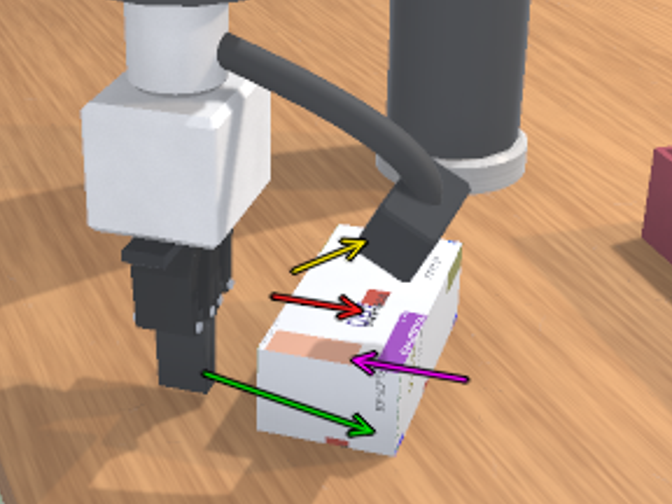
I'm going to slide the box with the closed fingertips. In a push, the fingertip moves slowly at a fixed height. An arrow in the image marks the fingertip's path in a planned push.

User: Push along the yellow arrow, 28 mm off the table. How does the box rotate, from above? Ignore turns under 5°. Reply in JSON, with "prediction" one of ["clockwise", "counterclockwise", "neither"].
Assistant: {"prediction": "clockwise"}
